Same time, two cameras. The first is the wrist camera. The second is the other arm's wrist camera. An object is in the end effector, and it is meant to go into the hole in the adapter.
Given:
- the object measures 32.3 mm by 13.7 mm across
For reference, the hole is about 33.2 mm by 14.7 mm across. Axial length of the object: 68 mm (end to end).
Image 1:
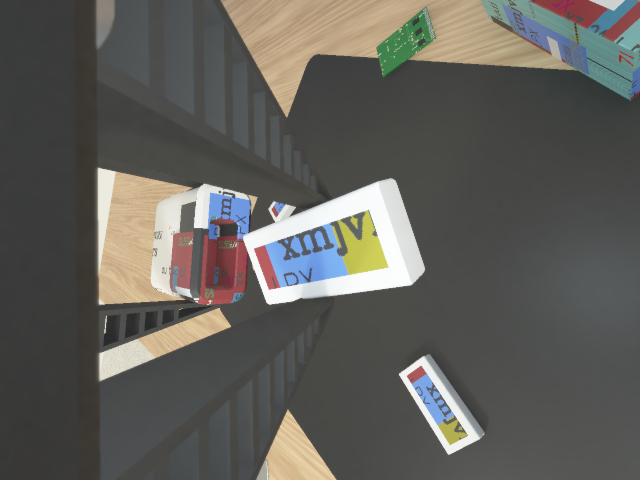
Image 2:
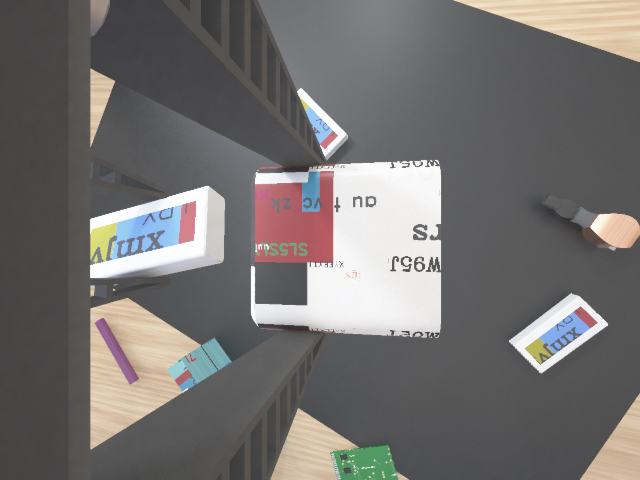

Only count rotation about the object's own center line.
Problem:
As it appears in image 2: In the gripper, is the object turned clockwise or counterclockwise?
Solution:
clockwise

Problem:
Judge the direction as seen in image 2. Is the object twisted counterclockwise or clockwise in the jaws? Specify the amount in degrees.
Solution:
clockwise, 15°

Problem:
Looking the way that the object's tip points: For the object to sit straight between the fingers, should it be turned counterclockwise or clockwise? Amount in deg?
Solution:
clockwise, 15°
